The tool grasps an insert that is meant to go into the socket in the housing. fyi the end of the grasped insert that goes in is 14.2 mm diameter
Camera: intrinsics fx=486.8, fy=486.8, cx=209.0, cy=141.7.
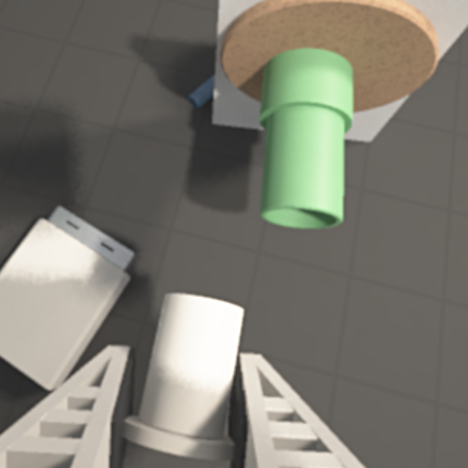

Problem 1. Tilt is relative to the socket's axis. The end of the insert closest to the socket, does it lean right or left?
It leans right.
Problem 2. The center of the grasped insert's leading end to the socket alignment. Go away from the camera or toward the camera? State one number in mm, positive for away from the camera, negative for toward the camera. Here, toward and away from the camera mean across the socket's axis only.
23.7
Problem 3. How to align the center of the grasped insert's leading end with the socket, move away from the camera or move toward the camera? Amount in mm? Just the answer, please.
away, 23.7 mm
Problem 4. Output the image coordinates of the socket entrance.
[300, 218]
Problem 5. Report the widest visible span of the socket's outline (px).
72 px
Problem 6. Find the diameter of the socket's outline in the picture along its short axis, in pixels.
18 px
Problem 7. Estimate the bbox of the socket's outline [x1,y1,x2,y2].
[264, 208, 336, 227]
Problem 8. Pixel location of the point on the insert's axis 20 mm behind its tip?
[180, 428]
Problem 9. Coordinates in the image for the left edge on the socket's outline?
[264, 215]
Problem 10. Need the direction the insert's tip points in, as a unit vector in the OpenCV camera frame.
[0.19, -0.89, 0.41]
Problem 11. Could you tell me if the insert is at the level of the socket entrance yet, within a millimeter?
no
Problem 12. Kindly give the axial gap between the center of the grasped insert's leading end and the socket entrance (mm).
23.4 mm
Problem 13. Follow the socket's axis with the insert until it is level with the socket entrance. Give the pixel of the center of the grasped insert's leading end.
[218, 180]
